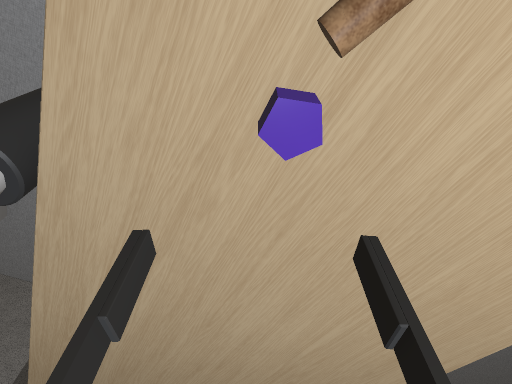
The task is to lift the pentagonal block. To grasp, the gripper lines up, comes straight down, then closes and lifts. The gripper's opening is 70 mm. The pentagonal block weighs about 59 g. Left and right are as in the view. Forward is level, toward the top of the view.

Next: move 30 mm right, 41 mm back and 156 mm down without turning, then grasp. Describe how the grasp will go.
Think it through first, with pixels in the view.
Open fingertips: [252, 148] and [329, 150]
Their height above the table: 21 mm
Way in: clear.
The fingers overlap it by 11 mm from their tips.
They meet a corner or a slope.
That's too steep for friction to hold.
Answer: It slips out as the fingers close.

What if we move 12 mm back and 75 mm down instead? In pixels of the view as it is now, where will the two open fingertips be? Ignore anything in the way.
[199, 165] and [315, 168]

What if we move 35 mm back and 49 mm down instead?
[195, 222] and [317, 225]

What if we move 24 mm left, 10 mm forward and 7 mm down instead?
[85, 204] and [286, 209]

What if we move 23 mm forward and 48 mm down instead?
[178, 126] and [335, 130]
